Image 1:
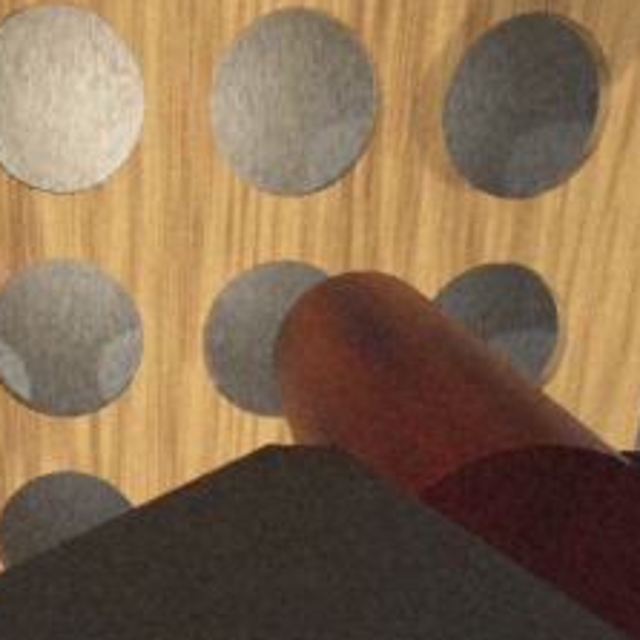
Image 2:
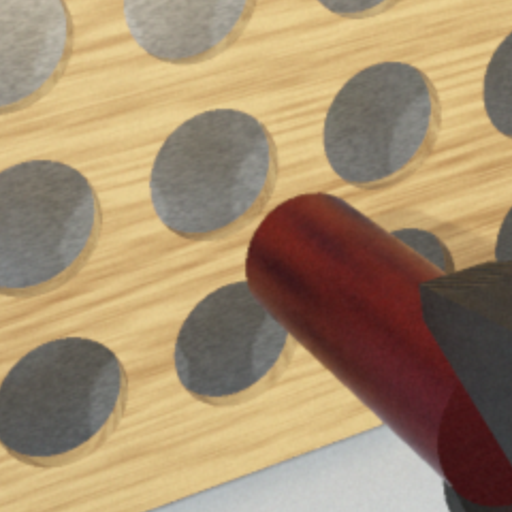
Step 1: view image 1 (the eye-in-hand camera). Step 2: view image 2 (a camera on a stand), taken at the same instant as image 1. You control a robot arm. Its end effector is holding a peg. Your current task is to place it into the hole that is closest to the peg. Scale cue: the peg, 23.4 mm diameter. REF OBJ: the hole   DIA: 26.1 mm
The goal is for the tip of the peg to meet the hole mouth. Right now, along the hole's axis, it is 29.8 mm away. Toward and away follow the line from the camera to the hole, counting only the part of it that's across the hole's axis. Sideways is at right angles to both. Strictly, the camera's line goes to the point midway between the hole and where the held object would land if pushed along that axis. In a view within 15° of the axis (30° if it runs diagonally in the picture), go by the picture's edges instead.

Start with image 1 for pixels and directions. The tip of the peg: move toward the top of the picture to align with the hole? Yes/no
No
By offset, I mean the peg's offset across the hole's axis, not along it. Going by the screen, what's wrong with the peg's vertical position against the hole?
It's high
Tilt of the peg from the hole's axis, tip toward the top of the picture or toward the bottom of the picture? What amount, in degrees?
Up, 1 degree
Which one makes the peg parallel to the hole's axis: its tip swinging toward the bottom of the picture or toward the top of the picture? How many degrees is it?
Down, 1 degree
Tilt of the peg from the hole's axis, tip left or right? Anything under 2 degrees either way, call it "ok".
Right
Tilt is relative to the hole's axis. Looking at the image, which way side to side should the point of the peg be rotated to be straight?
Left
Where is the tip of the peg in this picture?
(357,358)
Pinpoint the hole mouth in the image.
(280,341)
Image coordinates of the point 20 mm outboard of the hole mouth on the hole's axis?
(302,370)
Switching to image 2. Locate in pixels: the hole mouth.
(215,175)
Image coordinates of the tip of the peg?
(307,257)
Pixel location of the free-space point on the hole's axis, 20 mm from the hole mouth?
(259,214)
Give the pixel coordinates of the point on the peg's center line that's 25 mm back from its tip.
(371,310)
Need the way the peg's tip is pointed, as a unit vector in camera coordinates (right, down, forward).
[-0.39, -0.18, 0.90]
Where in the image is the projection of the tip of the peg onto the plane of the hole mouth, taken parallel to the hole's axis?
(238,196)
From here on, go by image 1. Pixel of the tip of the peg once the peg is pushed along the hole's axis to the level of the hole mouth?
(315,317)
